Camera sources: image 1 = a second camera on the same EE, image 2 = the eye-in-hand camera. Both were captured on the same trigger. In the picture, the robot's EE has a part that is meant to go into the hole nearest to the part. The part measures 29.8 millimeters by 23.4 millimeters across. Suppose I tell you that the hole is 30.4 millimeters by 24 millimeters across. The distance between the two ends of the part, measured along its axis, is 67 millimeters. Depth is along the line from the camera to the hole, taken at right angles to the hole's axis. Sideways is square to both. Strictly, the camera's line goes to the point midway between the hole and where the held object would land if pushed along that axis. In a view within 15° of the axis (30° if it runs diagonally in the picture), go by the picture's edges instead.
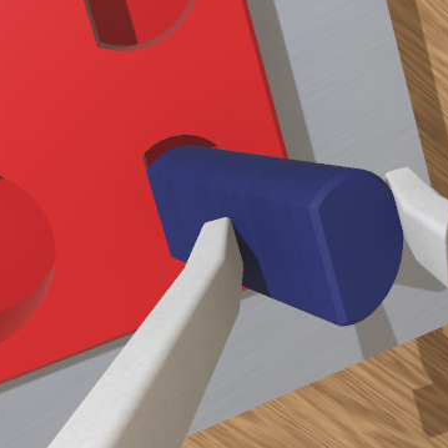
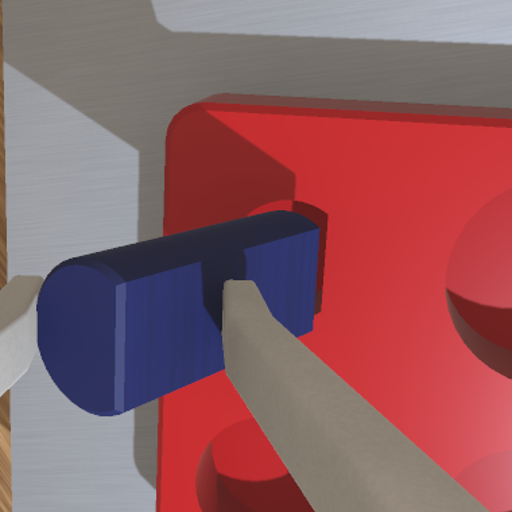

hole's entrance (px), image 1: (183, 186)
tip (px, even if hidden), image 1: (183, 199)
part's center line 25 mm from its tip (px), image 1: (235, 214)
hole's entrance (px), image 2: (288, 260)
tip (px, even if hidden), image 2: (287, 272)
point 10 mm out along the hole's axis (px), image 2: (283, 271)
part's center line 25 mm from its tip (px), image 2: (223, 293)
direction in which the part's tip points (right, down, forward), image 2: [0.64, -0.17, 0.75]
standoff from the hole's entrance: 11.0 mm
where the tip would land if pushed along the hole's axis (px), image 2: (293, 260)
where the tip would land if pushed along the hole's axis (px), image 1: (179, 188)

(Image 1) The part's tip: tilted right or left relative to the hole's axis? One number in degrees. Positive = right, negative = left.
-26.3

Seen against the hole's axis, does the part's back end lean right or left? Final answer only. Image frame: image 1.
right

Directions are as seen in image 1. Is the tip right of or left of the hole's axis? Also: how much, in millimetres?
1.1 mm left
